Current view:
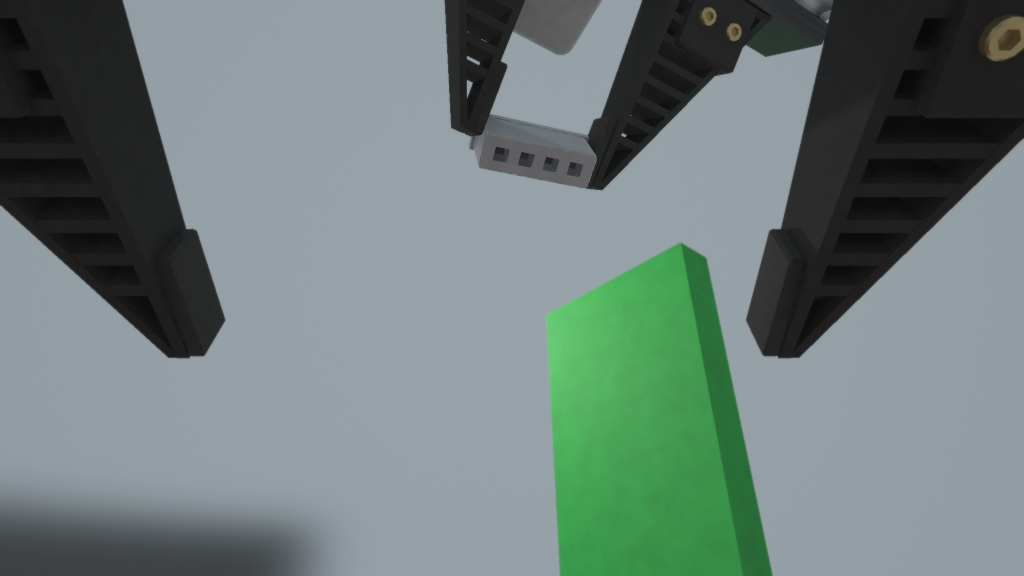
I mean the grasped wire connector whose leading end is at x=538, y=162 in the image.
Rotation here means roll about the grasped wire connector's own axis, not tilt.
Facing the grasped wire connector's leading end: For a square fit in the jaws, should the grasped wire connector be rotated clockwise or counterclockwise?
clockwise

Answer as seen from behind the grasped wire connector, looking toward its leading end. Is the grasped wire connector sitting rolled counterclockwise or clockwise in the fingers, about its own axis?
clockwise

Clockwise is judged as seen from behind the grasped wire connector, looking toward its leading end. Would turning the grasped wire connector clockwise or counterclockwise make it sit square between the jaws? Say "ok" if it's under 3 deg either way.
counterclockwise

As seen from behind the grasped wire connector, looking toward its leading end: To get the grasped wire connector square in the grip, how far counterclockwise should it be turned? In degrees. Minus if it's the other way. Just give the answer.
12.6
